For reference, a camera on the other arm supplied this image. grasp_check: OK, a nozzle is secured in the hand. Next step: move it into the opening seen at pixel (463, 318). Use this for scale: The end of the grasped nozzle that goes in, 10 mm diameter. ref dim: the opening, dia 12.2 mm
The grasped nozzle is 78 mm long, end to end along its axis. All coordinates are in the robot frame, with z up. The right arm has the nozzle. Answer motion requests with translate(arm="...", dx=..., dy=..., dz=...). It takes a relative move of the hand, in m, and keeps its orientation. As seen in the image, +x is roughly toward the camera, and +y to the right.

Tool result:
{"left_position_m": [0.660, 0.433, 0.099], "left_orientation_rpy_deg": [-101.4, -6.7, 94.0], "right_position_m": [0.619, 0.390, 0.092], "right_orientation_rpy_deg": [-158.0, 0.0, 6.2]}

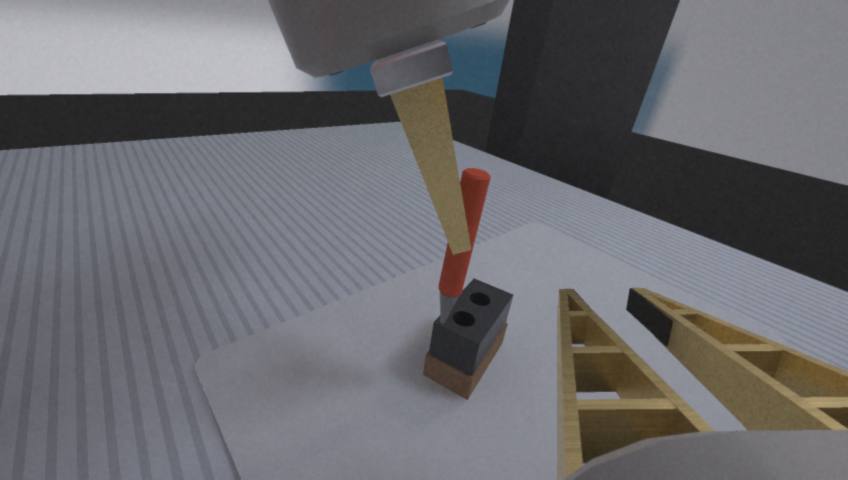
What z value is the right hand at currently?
0.092
